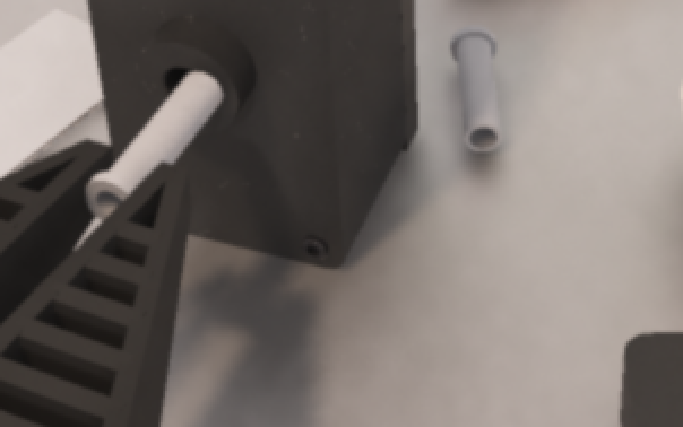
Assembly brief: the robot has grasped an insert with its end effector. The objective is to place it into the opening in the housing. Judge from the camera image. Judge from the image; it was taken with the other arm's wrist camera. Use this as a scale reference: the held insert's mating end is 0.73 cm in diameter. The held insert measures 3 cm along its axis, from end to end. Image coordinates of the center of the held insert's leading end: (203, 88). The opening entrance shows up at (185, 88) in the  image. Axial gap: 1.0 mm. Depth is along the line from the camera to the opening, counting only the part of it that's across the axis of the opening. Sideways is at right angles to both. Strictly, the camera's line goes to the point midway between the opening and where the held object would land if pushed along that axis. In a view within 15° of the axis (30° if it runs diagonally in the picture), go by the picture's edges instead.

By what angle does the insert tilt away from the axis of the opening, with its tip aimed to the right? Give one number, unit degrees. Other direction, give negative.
3
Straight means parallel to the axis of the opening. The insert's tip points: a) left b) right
b
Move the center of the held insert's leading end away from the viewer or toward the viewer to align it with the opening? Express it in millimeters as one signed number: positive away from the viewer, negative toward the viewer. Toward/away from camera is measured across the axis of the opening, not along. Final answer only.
3.6
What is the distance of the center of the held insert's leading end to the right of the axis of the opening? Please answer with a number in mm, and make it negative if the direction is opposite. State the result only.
2.6
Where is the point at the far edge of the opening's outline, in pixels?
(176, 102)
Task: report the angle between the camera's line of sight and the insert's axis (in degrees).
50 degrees
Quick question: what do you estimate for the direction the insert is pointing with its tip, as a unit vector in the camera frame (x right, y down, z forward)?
[0.40, -0.50, 0.76]
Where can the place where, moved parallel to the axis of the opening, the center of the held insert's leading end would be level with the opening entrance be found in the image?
(206, 85)
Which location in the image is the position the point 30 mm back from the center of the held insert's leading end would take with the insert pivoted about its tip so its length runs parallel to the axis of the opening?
(123, 206)
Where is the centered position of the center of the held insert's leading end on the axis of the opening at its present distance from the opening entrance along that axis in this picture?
(183, 92)
